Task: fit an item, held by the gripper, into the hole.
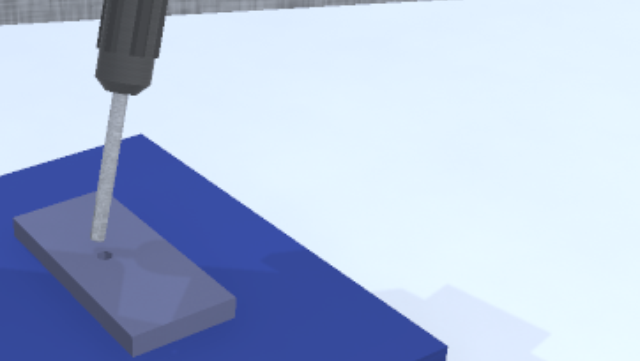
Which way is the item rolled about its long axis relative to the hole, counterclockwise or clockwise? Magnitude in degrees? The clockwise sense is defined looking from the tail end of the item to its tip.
Unclear from this view: somewhere between 1° counterclockwise and 49° counterclockwise. I'd look again from closer, or from another side.
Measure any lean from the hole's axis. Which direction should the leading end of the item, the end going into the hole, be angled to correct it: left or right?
right
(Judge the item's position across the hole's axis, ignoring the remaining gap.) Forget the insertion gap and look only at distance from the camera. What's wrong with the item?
Too far from the camera.
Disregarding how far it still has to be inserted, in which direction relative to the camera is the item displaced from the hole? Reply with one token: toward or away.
away
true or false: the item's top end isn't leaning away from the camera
false
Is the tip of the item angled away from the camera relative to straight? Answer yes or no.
no
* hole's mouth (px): [104, 255]
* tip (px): [96, 240]
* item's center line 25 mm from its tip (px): [112, 146]
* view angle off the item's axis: 76°
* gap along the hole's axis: 3 mm
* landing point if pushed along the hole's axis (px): [97, 248]
